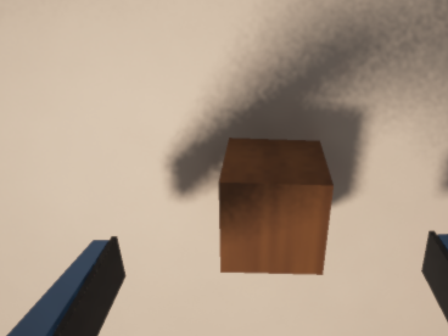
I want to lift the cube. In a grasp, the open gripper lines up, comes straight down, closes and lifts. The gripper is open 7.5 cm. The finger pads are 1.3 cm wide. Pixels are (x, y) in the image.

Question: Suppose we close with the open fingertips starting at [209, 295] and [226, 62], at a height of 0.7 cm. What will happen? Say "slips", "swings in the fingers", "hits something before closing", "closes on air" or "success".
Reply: success
